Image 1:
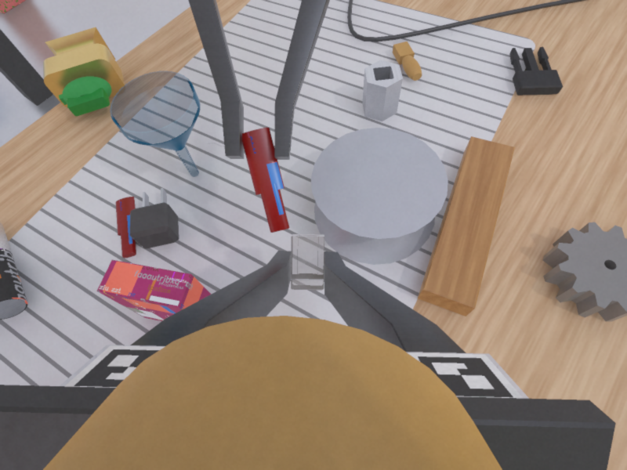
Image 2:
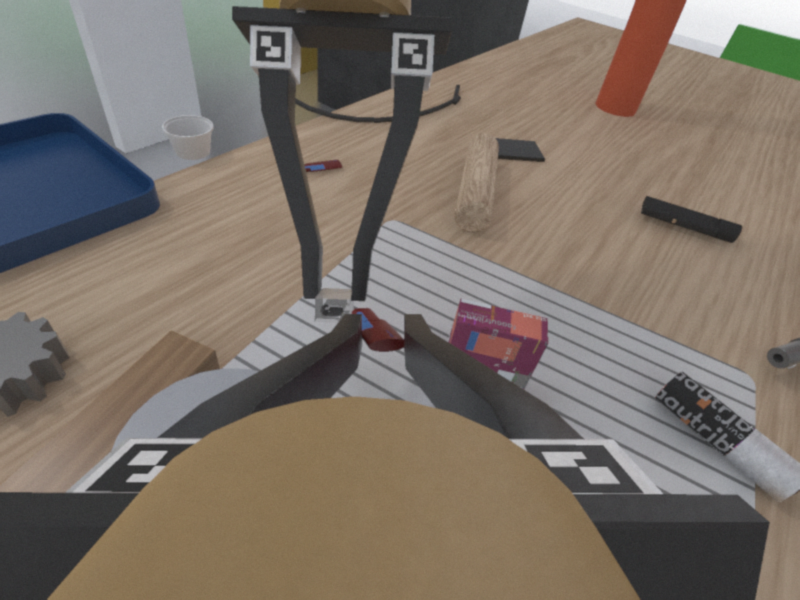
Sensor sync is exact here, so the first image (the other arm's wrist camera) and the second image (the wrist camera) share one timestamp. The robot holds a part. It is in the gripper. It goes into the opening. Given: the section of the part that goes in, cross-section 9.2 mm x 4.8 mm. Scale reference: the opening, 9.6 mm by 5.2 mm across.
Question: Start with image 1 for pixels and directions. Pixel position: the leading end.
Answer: [280, 230]
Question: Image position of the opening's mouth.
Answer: [308, 235]
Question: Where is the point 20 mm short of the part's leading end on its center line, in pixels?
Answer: [269, 188]
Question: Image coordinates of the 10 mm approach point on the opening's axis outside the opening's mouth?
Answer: [308, 213]
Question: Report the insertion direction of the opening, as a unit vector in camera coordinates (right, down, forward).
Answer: [-0.01, 1.00, 0.09]
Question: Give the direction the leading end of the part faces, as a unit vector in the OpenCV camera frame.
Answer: [0.24, 0.97, 0.09]
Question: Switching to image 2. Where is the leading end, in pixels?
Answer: [361, 313]
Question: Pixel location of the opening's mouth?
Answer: [332, 310]
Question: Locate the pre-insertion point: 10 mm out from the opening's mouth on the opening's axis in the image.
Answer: [329, 316]
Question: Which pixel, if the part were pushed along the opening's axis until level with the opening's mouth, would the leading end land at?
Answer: [362, 312]
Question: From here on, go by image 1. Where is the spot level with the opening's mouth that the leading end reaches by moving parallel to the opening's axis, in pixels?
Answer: [280, 234]
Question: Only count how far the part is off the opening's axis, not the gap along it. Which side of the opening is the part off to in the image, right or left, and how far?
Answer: Left, 13.0 mm
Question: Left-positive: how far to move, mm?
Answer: -13.0 mm
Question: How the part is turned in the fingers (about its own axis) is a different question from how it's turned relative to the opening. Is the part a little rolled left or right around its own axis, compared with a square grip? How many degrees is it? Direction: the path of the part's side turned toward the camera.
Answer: 0°
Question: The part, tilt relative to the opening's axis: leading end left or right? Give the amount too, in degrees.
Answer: 15° right
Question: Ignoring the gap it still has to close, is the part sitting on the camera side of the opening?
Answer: No
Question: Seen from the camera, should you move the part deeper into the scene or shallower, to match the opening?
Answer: Shallower
